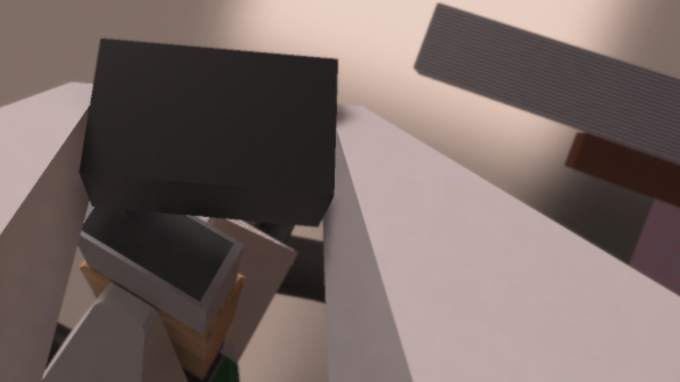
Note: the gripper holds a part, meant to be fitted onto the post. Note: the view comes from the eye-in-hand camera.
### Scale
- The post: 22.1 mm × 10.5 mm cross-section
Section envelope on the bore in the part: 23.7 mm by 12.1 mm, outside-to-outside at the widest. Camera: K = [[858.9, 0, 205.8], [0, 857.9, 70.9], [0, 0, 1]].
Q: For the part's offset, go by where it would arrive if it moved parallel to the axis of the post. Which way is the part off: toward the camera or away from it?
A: Away from the camera, 7.6 mm.
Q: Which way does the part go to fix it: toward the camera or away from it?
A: Toward the camera, 7.6 mm.
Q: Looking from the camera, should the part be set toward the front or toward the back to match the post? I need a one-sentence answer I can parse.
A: It should be set toward the front.
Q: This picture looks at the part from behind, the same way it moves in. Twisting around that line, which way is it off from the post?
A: Counterclockwise.
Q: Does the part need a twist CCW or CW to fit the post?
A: It needs a 25.3° twist CW.
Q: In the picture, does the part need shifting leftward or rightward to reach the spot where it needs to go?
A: It needs shifting leftward.
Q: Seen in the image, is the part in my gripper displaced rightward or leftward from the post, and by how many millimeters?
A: Rightward, 7.6 mm
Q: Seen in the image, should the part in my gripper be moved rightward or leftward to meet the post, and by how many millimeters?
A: Leftward, 7.6 mm
